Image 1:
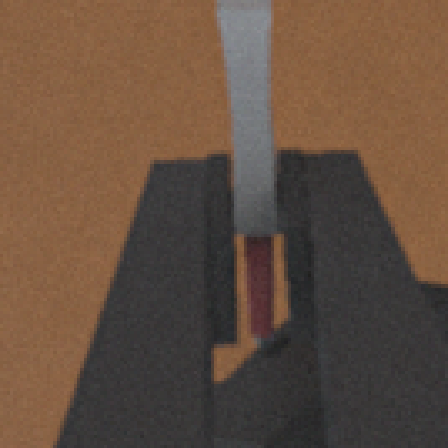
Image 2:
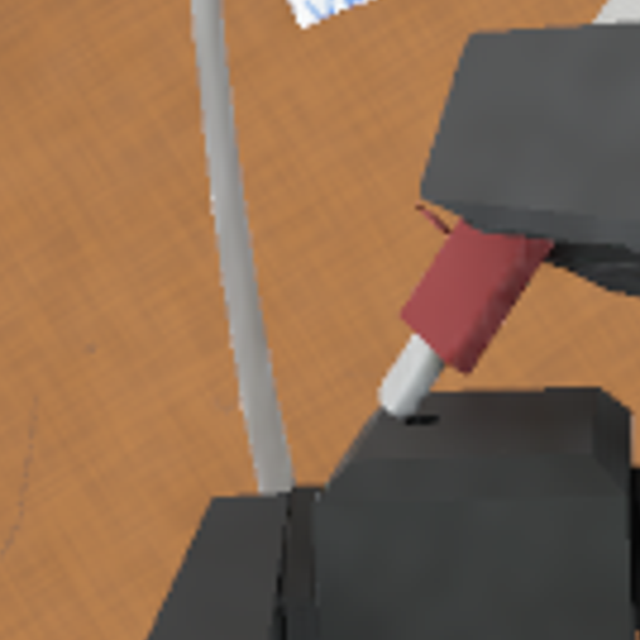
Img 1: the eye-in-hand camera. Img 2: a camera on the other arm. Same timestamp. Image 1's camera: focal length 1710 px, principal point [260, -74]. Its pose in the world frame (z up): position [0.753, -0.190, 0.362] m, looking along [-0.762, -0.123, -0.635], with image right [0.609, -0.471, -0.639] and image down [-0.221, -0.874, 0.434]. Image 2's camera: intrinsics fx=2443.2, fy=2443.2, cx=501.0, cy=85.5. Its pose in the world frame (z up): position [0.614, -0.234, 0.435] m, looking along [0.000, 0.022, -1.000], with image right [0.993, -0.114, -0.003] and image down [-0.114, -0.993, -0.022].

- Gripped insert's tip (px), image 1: [264, 337]
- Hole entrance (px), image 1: [278, 345]
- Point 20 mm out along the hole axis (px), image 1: [190, 191]
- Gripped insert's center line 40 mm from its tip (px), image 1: [249, 68]
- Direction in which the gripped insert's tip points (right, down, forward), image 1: [0.04, 0.77, 0.63]
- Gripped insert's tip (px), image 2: [391, 409]
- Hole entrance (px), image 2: [422, 420]
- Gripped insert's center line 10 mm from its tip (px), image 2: [468, 290]
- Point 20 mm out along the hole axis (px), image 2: [410, 134]
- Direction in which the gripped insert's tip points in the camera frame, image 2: [-0.54, 0.84, 0.07]
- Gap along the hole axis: 0.8 mm
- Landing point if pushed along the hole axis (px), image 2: [392, 420]
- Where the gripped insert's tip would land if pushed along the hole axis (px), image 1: [267, 343]

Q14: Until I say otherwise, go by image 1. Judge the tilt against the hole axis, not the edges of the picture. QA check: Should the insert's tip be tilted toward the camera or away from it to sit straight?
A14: The tip should be tilted 31° toward the camera.

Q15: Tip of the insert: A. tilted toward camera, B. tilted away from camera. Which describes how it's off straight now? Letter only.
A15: B

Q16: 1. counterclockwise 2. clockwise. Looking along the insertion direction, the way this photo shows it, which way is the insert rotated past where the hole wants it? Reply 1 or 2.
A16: 1

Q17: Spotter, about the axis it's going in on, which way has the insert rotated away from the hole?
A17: Counterclockwise

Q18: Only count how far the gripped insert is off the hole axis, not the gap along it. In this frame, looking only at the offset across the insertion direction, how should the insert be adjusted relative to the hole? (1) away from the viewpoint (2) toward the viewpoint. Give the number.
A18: 2

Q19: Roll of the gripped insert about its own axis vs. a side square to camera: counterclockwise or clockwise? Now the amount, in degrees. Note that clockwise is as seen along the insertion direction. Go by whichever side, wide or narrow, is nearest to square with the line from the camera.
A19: Hard to tell from this view: probably between 36° clockwise and 11° counterclockwise. A closer look or another angle would help.

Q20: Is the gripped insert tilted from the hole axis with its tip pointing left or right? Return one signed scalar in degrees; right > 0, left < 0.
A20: -16

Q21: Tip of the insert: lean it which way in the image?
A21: Right

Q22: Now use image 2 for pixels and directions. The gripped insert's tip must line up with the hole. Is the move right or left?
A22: Right

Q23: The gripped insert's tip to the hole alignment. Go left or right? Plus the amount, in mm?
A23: Right, 2.1 mm

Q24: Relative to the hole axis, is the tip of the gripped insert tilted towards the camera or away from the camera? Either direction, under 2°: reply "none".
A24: Away

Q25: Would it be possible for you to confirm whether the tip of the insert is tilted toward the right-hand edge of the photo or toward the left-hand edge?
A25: It is tilted toward the left-hand edge.

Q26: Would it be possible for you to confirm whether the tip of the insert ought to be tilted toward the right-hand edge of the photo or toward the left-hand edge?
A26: It ought to be tilted toward the right-hand edge.
